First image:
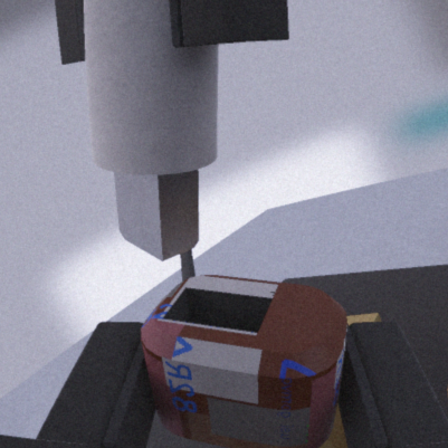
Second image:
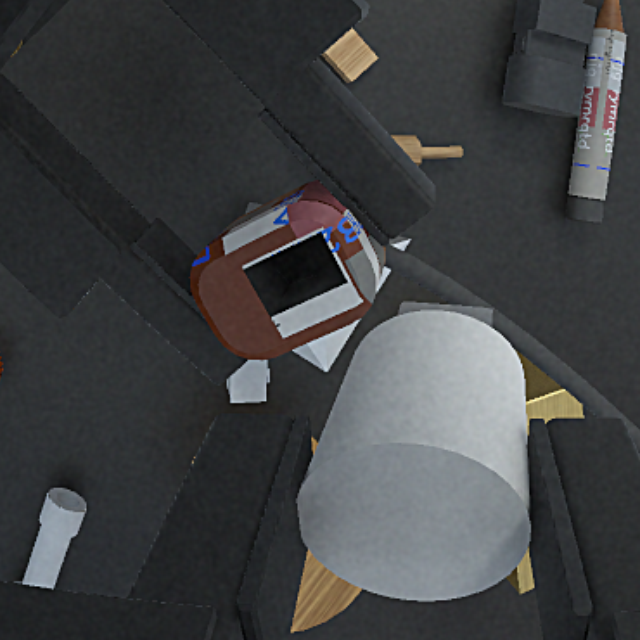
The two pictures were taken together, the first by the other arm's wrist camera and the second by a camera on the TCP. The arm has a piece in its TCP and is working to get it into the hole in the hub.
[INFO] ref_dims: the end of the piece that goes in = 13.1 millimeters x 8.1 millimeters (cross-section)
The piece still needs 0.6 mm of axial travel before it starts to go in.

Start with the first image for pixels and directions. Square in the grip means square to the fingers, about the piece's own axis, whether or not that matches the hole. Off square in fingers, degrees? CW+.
+2°
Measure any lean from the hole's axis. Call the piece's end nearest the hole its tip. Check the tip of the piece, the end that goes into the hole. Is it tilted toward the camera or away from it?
Away from it
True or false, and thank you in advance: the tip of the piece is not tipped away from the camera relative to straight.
False
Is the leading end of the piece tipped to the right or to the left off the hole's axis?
Left
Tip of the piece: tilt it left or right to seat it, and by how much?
Right by 3°
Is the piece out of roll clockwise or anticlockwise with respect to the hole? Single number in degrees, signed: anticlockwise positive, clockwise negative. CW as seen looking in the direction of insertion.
-27
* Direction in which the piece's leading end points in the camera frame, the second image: [0.07, -0.45, 0.89]
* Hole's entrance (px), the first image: x=218, y=308
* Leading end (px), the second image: x=446, y=326
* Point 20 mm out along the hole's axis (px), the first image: x=208, y=167
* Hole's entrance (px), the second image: x=294, y=275
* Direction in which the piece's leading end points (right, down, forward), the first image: [-0.04, 0.85, 0.52]
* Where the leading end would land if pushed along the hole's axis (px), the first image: x=159, y=246
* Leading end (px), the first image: x=158, y=244
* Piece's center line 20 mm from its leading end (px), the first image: x=152, y=134
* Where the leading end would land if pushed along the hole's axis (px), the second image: x=446, y=325
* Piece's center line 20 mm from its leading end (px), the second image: x=434, y=395
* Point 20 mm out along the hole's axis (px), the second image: x=261, y=331
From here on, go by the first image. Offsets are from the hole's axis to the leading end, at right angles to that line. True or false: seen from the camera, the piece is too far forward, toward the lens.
False
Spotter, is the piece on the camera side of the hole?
No
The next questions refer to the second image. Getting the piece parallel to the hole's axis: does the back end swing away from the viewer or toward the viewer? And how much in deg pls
2 degrees toward
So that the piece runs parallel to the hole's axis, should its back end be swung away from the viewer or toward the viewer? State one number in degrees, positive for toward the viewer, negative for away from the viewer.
2
